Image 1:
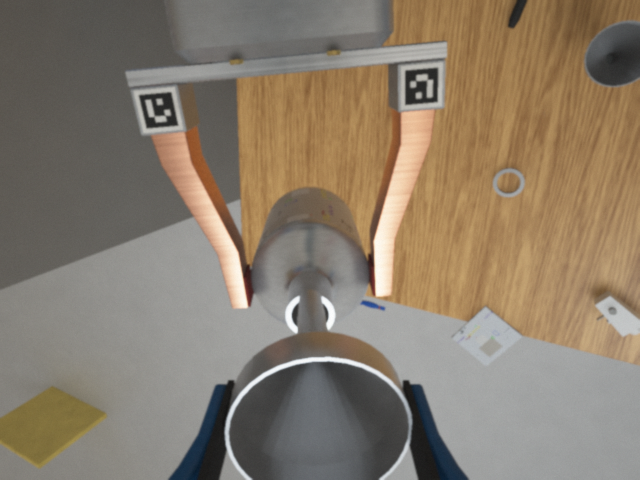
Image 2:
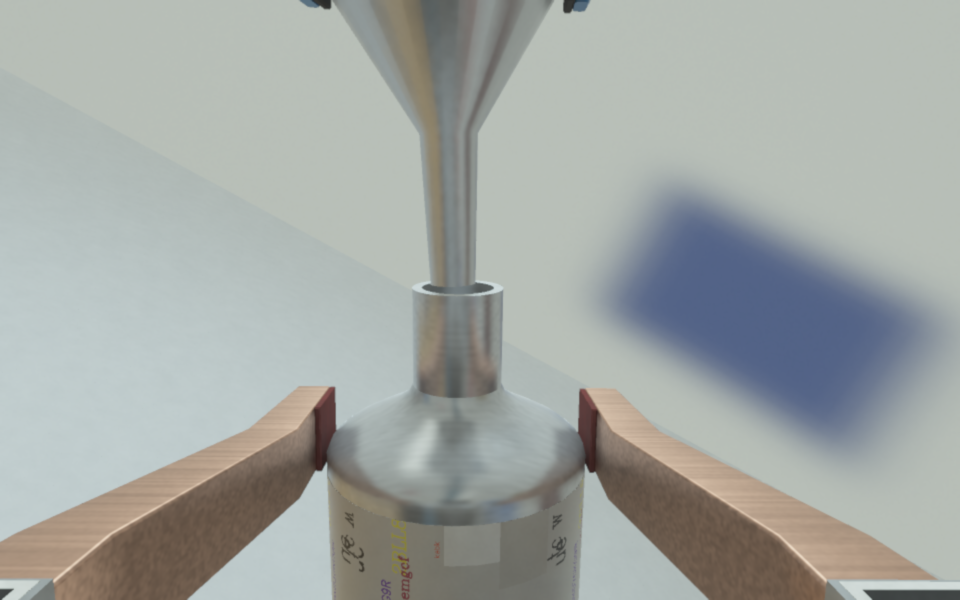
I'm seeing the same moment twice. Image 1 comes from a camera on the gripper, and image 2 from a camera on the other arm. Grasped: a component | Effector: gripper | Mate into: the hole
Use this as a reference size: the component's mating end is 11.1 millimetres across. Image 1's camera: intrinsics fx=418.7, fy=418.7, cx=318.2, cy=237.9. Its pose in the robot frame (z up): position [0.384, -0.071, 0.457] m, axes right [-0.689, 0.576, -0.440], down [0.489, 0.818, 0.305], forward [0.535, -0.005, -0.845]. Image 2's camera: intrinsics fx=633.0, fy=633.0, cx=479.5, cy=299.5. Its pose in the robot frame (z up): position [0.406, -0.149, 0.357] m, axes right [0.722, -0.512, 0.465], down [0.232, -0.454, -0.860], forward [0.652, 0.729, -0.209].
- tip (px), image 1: (310, 299)
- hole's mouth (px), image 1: (310, 315)
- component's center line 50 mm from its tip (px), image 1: (316, 391)
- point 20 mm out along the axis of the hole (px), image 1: (310, 345)
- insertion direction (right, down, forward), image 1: [-0.02, -0.34, 0.94]
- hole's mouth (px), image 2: (457, 287)
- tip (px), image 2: (453, 283)
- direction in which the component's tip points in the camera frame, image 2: [0.02, 0.98, 0.18]
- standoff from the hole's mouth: 2.3 mm
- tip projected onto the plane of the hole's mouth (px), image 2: (452, 294)
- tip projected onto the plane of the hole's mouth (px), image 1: (310, 297)
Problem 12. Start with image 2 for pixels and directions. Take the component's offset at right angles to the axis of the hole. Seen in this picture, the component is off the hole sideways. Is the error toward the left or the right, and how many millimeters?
Toward the left, 1.0 mm
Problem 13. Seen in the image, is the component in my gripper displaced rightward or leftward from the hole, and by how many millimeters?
Leftward, 1.0 mm
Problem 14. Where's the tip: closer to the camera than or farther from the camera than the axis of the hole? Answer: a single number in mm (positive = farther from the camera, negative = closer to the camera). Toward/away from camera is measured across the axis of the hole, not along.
-8.1
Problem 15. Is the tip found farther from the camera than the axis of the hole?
no
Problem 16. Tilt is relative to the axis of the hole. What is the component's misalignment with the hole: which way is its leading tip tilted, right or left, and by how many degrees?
Right, 2 degrees
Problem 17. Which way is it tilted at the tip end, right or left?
right
